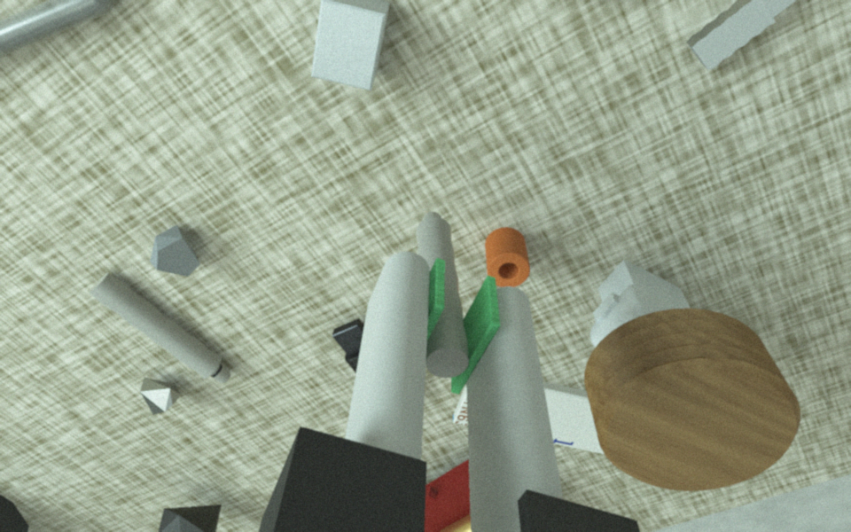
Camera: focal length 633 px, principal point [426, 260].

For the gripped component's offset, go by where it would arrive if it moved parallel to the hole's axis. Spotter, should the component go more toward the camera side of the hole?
No
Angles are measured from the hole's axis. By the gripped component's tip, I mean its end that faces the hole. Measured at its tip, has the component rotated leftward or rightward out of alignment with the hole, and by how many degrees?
Leftward, 4°
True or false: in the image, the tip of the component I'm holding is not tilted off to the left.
False
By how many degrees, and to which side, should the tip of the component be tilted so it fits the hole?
4° to the right
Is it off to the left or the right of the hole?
left
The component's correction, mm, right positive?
23.7 mm
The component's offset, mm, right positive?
-23.7 mm
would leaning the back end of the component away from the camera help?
no
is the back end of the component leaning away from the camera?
yes
